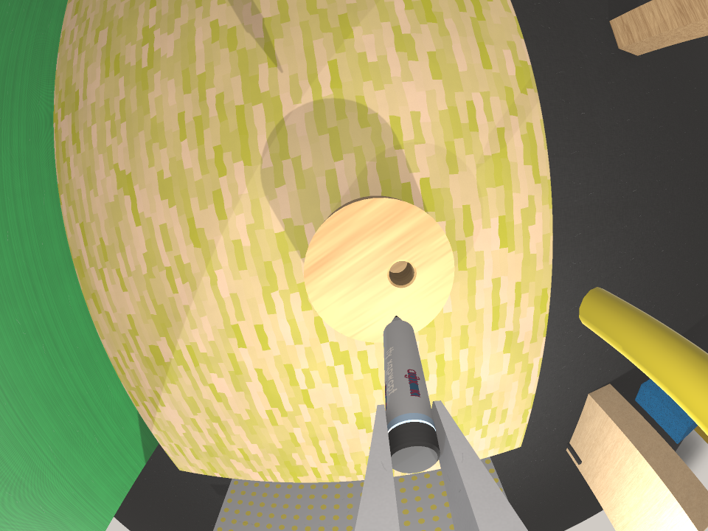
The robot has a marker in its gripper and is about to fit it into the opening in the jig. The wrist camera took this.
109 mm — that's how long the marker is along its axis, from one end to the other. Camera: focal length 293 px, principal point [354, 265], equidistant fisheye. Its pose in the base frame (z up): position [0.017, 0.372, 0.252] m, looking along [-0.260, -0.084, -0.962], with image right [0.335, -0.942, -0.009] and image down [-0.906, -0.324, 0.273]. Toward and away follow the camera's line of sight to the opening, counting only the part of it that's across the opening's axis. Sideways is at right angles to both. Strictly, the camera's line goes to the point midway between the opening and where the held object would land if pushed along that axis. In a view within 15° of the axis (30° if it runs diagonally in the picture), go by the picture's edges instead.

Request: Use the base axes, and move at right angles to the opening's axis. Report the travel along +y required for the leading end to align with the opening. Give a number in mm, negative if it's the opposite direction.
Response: -4.3

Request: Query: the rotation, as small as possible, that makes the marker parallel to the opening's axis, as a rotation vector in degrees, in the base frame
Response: [4, 1, 0]

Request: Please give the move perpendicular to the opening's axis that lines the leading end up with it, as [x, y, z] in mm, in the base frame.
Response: [16.4, -4.3, 0.0]

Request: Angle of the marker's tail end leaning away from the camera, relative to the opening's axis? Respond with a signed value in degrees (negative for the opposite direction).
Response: -2

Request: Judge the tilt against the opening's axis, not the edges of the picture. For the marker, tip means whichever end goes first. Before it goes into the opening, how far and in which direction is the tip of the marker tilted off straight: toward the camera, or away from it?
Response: 2° away from the camera

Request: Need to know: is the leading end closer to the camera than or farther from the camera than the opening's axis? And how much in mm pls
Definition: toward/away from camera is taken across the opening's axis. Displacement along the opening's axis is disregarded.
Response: farther, 9.4 mm

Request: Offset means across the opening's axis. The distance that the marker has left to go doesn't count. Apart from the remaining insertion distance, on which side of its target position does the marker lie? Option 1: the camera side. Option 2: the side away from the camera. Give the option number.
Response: 2

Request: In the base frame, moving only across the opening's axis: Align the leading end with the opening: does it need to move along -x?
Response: no

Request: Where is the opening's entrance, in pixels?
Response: [402, 273]

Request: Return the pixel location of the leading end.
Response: [396, 316]

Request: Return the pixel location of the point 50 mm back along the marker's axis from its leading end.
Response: [402, 361]

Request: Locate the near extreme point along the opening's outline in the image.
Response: [397, 262]

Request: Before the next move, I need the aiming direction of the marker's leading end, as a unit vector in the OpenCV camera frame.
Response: [0.07, -0.27, 0.96]

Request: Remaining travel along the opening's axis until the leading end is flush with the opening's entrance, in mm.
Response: 45.4 mm

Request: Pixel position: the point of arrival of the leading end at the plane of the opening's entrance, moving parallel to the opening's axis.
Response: [388, 291]
